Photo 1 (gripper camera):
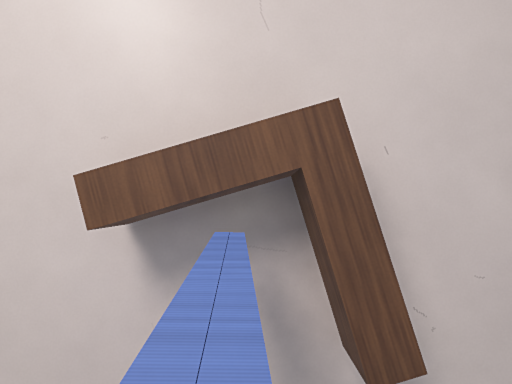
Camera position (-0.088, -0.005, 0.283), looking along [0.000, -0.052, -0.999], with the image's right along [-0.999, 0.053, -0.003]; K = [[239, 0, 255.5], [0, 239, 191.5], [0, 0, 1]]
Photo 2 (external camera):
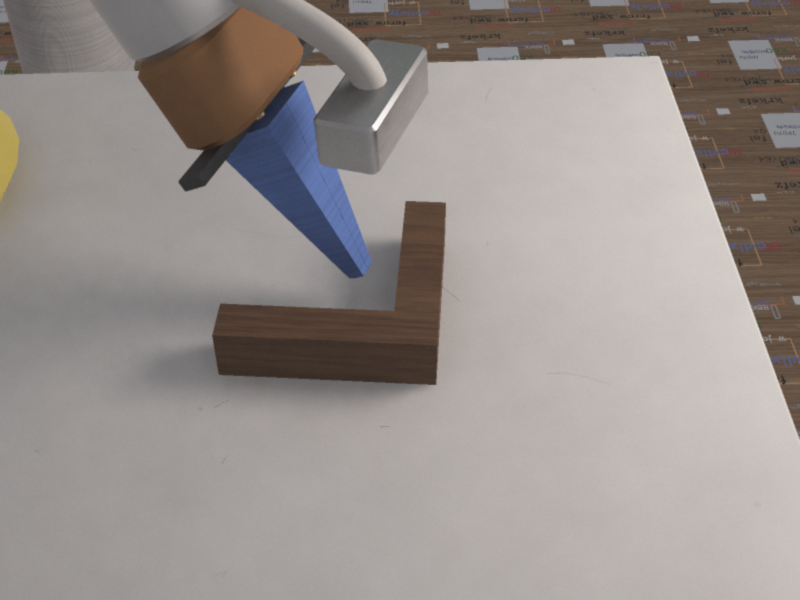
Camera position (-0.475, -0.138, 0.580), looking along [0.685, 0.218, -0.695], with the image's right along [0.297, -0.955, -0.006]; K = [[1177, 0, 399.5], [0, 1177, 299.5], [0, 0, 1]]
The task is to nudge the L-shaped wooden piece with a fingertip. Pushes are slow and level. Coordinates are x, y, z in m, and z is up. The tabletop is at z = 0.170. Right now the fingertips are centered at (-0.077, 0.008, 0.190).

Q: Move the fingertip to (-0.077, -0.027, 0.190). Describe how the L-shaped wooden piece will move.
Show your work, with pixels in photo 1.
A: The push goes from (230, 239) to (224, 150).
In photo 1, it goes mostly up.
The center of mass is at (276, 208).
The push's line passes left of the center of mass.
Pushing up, left of the center of mass, turns it clockwise.
Answer: It slides, and turns clockwise by about 15° (seen from above).

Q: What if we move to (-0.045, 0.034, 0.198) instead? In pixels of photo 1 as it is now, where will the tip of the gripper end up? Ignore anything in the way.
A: (138, 321)

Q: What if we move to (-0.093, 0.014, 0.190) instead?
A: (271, 252)

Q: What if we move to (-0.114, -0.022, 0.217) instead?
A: (344, 136)

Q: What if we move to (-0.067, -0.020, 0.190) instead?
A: (201, 168)

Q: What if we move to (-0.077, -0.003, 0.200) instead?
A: (225, 209)
